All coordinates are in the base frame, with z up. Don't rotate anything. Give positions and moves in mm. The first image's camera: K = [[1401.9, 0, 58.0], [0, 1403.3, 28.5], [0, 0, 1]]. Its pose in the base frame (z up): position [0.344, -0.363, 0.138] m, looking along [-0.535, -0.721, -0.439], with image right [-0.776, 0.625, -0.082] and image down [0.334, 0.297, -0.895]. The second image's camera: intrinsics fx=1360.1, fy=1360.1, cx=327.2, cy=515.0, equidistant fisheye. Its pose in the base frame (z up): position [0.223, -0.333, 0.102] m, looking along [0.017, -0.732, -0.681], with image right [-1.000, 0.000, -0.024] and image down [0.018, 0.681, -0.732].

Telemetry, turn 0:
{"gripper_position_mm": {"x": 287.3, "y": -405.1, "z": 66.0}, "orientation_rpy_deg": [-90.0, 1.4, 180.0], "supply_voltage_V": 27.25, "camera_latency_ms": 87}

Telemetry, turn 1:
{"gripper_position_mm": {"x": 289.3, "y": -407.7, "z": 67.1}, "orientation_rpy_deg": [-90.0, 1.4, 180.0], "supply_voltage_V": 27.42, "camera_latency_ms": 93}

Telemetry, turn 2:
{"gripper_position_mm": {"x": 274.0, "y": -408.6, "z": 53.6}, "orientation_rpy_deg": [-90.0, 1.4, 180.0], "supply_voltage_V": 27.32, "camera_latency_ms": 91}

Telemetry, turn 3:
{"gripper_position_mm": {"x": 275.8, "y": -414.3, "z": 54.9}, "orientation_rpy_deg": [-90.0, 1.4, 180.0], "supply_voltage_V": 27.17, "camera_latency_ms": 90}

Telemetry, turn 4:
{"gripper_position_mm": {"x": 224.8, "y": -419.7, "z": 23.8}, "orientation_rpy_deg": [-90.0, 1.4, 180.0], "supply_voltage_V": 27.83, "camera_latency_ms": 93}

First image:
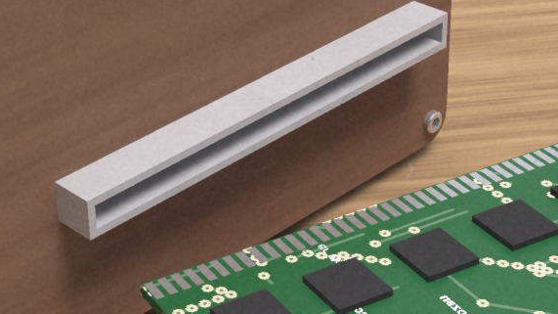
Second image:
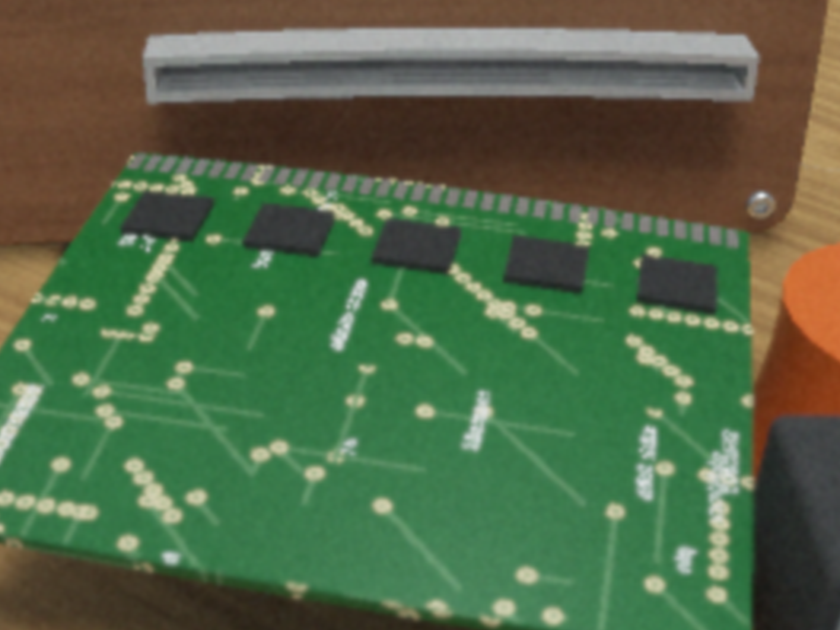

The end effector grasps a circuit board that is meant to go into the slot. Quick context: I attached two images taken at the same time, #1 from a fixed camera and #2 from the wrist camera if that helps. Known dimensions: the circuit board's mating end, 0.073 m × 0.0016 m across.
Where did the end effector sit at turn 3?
{"x": 275.8, "y": -414.3, "z": 54.9}

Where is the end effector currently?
{"x": 224.8, "y": -419.7, "z": 23.8}
